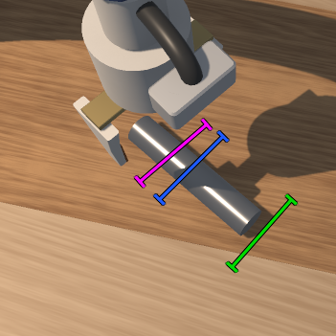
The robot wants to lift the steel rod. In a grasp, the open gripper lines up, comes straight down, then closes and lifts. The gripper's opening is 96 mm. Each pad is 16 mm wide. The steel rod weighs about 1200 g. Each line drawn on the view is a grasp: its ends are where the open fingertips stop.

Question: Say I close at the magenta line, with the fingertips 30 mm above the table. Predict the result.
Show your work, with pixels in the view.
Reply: Open fingertips: (139, 181) and (206, 124)
Way in: clear.
The fingers overlap it by 5 mm from their tips.
They meet a corner or a slope.
That's too steep for friction to hold.
Answer: It slips out of the fingers as they lift.
